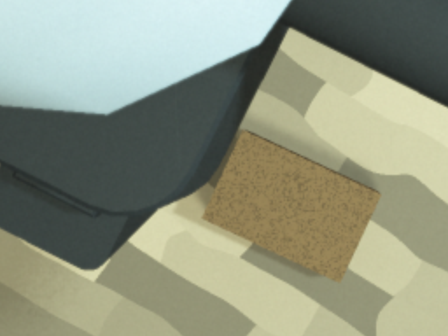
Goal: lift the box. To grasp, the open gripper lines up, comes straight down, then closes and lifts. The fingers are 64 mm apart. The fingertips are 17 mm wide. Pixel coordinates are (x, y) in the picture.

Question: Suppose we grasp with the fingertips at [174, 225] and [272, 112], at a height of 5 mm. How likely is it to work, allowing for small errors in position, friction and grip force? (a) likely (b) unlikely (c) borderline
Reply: c
